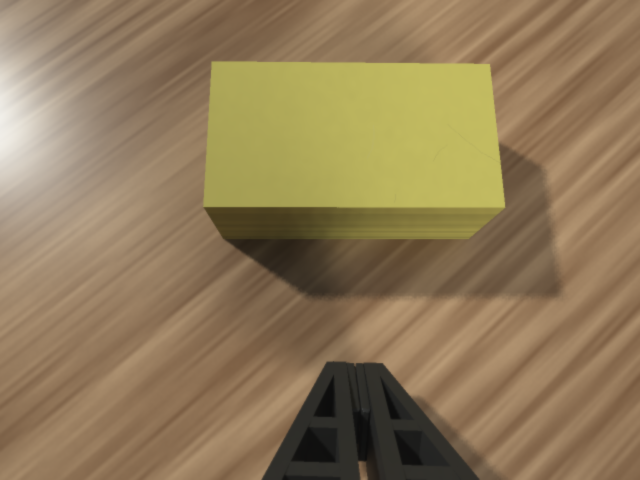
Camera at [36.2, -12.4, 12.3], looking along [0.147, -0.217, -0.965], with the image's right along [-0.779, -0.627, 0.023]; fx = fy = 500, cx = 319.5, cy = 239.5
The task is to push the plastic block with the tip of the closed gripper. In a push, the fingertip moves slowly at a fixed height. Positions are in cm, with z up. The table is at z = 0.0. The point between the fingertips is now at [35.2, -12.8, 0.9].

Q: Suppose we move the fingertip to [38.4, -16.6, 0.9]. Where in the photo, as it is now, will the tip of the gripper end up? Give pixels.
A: [346, 178]

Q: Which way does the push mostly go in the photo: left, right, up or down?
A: up

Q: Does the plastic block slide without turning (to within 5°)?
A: Yes.
